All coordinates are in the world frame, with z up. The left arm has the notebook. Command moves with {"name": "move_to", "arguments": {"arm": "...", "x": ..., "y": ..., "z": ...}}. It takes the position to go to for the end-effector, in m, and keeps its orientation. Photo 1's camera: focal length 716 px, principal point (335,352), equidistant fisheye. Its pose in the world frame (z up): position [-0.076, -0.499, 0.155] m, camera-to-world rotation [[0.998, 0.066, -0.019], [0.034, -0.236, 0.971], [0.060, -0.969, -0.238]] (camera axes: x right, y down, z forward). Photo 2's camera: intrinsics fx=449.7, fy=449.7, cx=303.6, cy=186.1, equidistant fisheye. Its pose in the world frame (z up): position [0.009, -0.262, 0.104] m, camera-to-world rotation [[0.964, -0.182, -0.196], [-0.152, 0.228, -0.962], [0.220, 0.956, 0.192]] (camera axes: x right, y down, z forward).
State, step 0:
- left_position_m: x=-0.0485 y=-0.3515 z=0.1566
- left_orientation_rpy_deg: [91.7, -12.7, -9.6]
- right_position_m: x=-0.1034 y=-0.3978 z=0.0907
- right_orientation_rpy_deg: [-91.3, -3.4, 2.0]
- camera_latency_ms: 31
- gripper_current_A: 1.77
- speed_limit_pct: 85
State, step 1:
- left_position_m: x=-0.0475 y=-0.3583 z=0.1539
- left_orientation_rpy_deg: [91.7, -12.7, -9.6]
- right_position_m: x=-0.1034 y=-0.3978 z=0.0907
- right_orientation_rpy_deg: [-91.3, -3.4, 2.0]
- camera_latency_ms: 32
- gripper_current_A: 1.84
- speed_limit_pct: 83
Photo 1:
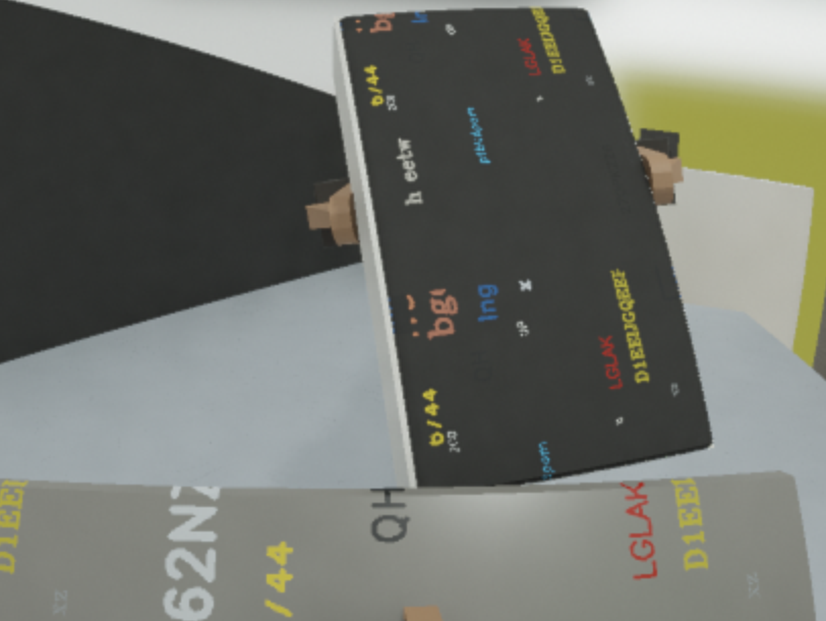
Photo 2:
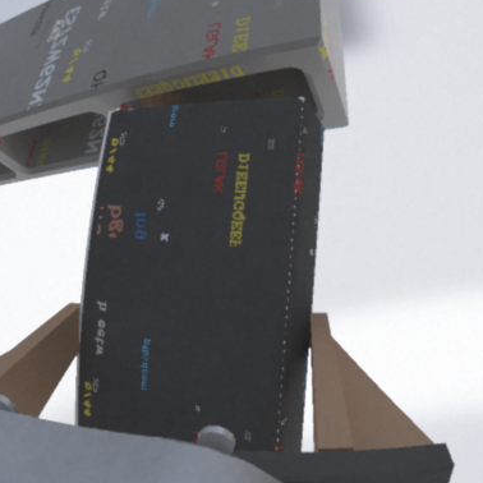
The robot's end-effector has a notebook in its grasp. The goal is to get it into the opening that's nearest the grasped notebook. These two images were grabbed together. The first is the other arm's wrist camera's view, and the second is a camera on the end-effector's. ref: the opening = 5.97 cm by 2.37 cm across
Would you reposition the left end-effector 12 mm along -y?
{"name": "move_to", "arguments": {"arm": "left", "x": -0.0475, "y": -0.3703, "z": 0.1539}}
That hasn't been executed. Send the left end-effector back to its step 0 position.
{"name": "move_to", "arguments": {"arm": "left", "x": -0.0485, "y": -0.3515, "z": 0.1566}}
